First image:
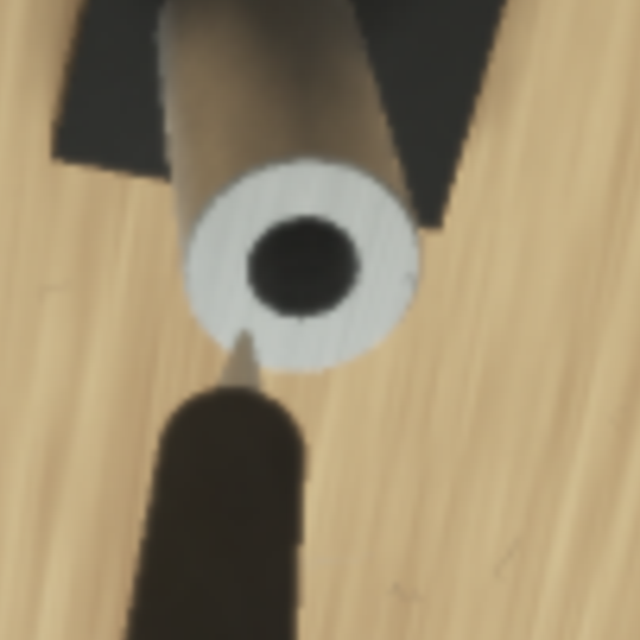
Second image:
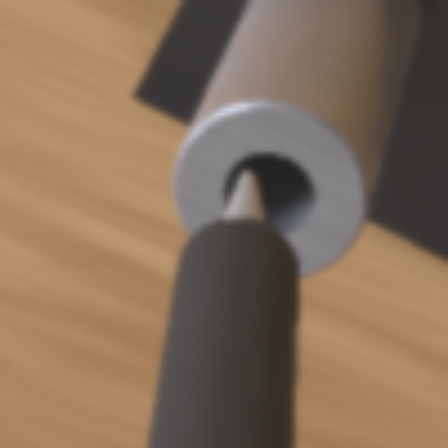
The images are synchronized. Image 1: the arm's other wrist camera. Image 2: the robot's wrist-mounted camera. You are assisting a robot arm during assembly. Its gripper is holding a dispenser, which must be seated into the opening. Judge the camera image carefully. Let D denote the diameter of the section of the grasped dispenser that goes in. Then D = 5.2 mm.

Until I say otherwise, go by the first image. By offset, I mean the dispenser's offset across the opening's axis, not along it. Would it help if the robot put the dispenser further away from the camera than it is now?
No
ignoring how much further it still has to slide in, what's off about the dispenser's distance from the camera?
it's too far
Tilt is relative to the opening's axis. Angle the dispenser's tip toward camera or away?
toward
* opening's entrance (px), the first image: (303,267)
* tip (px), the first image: (245,337)
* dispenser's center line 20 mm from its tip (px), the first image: (231,457)
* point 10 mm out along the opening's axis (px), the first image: (316,334)
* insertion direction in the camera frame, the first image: [-0.11, -0.38, 0.92]
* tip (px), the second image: (248,178)
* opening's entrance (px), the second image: (269,194)
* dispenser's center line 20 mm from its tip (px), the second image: (238,276)
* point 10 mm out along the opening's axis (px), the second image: (249,248)
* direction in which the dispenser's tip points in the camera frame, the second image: [0.00, -0.27, 0.96]
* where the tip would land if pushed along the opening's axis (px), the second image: (262,142)
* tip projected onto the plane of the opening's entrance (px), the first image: (238,290)
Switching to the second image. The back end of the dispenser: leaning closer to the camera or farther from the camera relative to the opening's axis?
closer
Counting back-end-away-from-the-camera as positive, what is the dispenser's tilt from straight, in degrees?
-7 degrees
